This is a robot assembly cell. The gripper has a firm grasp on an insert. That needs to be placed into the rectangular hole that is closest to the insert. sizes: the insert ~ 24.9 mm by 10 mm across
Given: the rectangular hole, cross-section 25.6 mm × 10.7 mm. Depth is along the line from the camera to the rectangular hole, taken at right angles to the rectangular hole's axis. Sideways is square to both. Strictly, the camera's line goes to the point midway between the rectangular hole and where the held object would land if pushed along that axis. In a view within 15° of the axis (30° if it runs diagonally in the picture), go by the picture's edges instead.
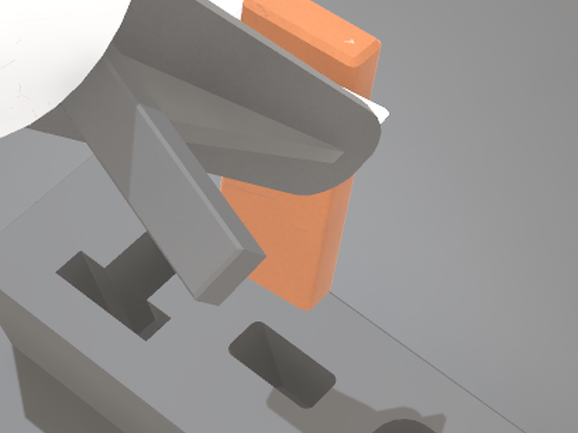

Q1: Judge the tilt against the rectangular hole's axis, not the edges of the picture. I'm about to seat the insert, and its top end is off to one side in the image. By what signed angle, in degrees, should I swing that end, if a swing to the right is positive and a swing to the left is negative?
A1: -16°
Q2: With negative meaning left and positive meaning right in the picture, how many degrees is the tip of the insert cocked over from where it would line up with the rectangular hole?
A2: -16°
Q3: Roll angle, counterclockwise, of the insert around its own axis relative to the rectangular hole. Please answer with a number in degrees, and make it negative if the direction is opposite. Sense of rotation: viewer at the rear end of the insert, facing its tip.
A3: +9
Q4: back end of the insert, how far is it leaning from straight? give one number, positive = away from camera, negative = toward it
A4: +6°
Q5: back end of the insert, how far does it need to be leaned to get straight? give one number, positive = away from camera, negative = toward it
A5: -6°
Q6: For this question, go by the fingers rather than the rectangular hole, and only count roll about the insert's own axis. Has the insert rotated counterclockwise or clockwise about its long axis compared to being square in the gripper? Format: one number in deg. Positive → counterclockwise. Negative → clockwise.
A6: +25
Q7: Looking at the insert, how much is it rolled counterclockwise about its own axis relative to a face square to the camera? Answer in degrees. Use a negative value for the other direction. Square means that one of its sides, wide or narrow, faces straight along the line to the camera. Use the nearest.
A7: -29
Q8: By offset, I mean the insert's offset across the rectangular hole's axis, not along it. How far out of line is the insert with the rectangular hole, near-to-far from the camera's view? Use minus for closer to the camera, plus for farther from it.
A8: +5.3 mm
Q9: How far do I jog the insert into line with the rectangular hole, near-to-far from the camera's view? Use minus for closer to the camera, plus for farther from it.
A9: -5.3 mm
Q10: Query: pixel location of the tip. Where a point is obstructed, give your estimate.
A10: (271, 273)
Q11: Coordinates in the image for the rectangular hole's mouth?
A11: (282, 364)
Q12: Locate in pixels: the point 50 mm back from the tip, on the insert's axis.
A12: (299, 101)
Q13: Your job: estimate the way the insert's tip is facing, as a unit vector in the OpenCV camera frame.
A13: [-0.29, 0.64, 0.72]
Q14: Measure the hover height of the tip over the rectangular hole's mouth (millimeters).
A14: 29.3 mm
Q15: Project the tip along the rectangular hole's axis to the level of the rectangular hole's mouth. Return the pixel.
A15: (290, 340)
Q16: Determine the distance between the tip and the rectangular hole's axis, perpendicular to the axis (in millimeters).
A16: 6.3 mm
